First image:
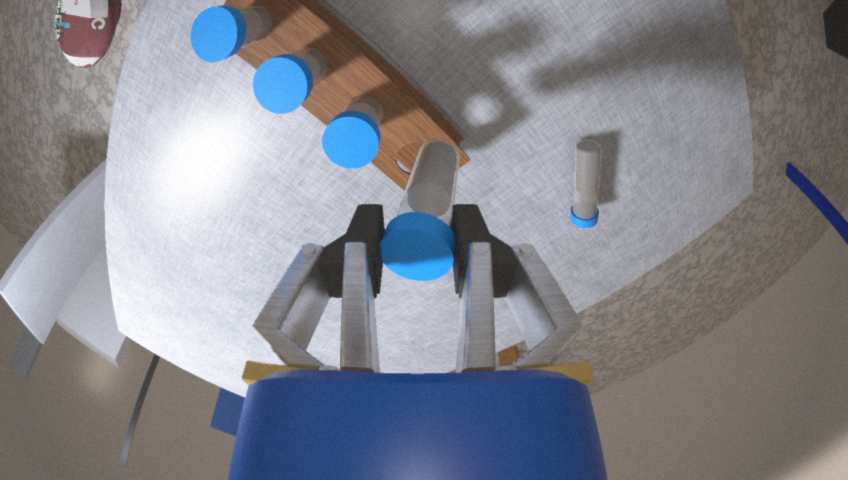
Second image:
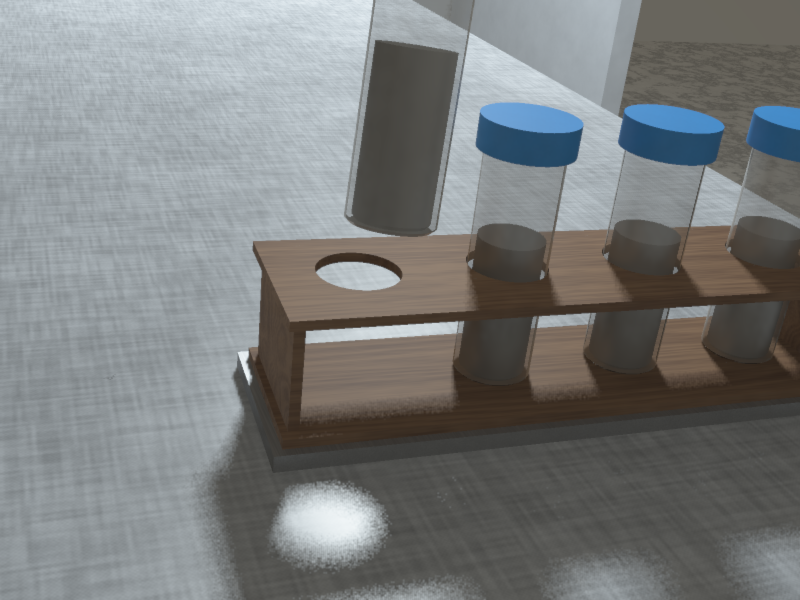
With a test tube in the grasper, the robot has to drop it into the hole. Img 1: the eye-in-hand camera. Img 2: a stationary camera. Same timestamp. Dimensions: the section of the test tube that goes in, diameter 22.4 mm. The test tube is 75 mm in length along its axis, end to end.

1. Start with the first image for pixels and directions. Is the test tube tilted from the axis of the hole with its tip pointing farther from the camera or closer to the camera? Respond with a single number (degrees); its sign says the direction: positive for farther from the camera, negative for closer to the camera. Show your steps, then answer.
Tip at (439, 155)
50 mm back along its center line: (426, 212)
If it were straight, that would be at (446, 211)
The difference has a component of 1.4 px farther from the camera
At about 1.92 px/mm, that's 1.4 / 1.92 = 0.7 mm
Its rear end leans asin(0.7 / 50) = 1° that way, so its tip points closer to the camera
Final answer: -1
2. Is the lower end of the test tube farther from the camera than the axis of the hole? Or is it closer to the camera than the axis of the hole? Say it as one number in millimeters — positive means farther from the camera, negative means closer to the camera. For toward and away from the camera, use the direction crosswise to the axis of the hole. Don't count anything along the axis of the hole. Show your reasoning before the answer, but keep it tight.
The first image: tip at (439, 155), hole at (414, 159)
The second image: tip at (390, 225), hole at (358, 270)
Let g be the gap along the axis, d the offset away from the first image's camera, and s the offset to the right in the first image
s ≈ 14.4 mm
In the first image it looks -2.4 mm out along the axis: 0.47 g + 0.88 d - 0.07 s = -2.4
In the second image it looks 11.4 mm out along the axis: 0.91 g + 0.16 d - 0.39 s = 11.4
Solving: g = 20.9 mm, d = -12.8 mm
Final answer: -12.8
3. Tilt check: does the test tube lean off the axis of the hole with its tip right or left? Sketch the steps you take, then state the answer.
Tip at (439, 155)
50 mm back along its center line: (426, 212)
If it were straight, that would be at (446, 211)
The difference has a component of 20.2 px left
At about 2.42 px/mm, that's 20.2 / 2.42 = 8.3 mm
Its rear end leans asin(8.3 / 50) = 10° that way, so its tip points right
Final answer: right
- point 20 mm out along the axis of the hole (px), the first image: (414, 175)
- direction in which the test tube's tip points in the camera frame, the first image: [0.17, -0.68, 0.71]
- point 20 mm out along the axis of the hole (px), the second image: (365, 199)
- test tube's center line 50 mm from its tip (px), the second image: (422, 8)
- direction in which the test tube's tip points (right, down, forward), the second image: [-0.15, 0.95, 0.29]
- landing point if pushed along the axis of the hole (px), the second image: (381, 303)
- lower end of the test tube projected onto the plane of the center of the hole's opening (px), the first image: (437, 140)
